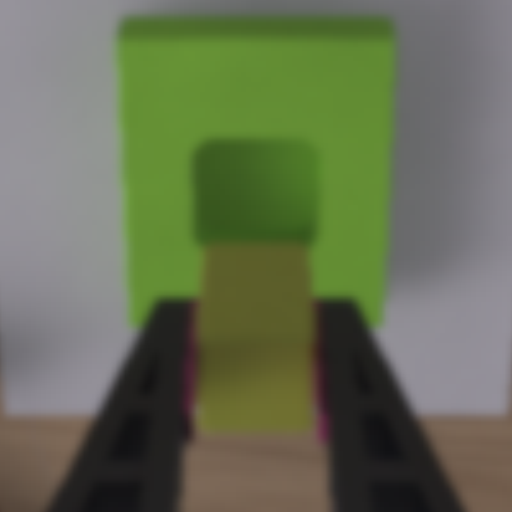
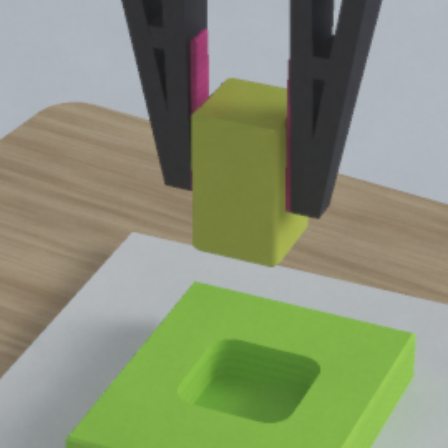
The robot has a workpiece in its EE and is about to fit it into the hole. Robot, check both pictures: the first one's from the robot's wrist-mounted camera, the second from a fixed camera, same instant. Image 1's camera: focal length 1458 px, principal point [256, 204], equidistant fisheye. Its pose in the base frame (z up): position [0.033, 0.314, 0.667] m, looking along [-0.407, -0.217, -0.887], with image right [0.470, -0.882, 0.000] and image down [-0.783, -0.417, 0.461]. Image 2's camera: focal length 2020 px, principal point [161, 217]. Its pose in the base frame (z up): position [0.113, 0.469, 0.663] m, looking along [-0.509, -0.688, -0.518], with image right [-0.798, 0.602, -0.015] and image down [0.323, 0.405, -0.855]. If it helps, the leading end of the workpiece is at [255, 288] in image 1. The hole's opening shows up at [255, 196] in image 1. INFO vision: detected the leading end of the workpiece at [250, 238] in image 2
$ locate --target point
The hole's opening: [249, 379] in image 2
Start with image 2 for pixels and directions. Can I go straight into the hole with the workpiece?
Yes. It's lined up and straight, so slide it straight in.
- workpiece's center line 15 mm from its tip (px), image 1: [255, 350]
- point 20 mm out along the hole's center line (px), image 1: [255, 263]
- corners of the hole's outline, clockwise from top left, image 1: [189, 137], [322, 137], [319, 253], [192, 253]
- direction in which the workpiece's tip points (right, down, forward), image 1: [0.00, -0.46, 0.89]
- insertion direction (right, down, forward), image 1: [0.00, -0.46, 0.89]
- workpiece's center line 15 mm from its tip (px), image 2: [251, 152]
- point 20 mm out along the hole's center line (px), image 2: [250, 274]
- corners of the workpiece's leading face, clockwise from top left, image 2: [228, 210], [305, 227], [273, 268], [195, 249]
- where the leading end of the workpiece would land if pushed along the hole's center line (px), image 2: [249, 379]
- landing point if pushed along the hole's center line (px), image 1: [255, 196]
